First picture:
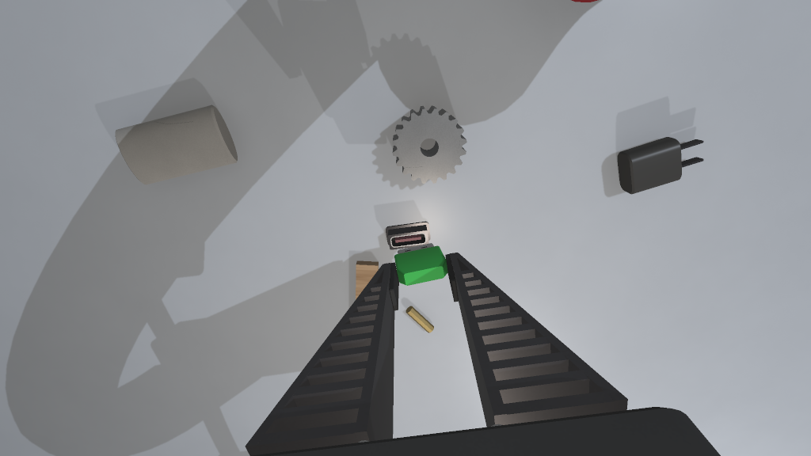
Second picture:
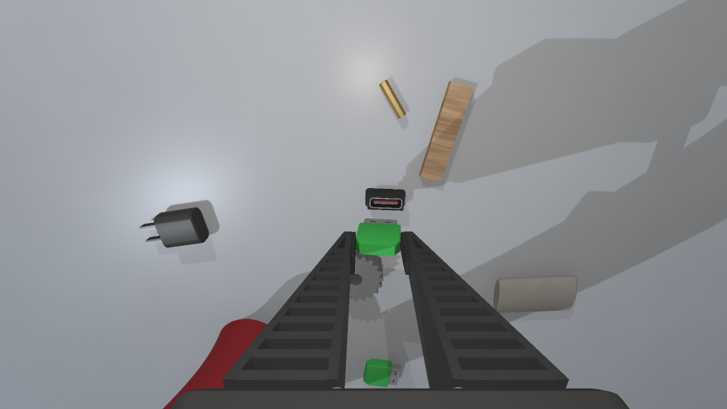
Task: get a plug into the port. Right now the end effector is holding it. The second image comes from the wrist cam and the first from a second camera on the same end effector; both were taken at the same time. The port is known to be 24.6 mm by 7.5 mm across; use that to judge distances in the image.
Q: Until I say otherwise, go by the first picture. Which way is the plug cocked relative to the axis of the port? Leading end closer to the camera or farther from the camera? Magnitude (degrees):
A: Farther, 3.4°
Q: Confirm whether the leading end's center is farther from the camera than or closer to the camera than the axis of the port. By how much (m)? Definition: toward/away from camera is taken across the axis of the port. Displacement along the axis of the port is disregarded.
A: Closer, 0.005 m
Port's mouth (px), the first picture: [408, 240]
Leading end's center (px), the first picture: [415, 250]
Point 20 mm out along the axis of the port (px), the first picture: [408, 252]
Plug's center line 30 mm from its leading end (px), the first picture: [422, 271]
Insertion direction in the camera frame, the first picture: [-0.01, -0.39, 0.92]
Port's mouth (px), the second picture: [385, 203]
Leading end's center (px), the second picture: [380, 222]
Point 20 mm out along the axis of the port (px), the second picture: [387, 213]
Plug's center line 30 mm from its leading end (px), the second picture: [377, 245]
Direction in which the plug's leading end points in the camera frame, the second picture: [0.11, -0.42, 0.90]
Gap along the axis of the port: 0.027 m
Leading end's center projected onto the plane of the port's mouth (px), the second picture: [379, 208]
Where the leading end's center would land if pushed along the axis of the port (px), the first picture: [414, 233]
